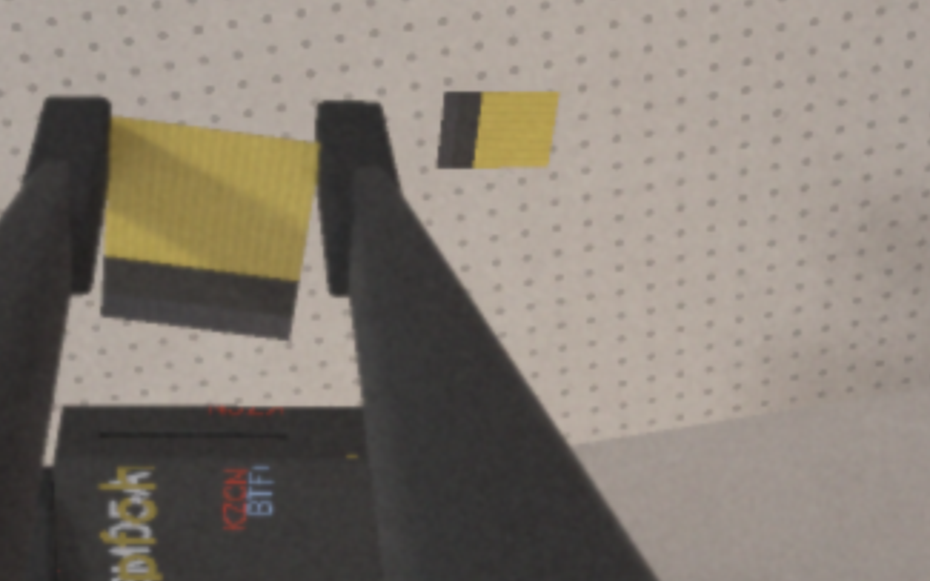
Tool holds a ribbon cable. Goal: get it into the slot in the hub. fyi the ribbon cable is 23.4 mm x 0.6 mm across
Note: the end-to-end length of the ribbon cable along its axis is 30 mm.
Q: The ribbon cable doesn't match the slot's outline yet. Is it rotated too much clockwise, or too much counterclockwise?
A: It's rotated too much clockwise.
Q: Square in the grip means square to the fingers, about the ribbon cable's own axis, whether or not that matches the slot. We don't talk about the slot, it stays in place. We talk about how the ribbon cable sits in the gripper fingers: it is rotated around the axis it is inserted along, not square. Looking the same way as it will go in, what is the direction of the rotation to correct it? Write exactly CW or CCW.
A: CCW
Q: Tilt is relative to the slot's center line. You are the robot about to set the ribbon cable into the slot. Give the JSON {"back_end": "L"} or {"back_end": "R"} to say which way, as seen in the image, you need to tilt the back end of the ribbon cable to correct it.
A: {"back_end": "L"}
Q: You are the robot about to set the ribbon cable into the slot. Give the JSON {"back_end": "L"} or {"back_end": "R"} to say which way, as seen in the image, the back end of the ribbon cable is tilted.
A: {"back_end": "R"}
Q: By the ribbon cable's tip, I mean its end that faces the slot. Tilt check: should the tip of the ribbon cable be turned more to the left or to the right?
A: right
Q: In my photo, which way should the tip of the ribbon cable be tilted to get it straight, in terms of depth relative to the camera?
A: Toward the camera
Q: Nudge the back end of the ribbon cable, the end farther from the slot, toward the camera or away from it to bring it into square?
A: Away from it
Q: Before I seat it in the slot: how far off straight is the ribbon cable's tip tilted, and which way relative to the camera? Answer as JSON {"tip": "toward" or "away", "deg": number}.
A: {"tip": "away", "deg": 9}
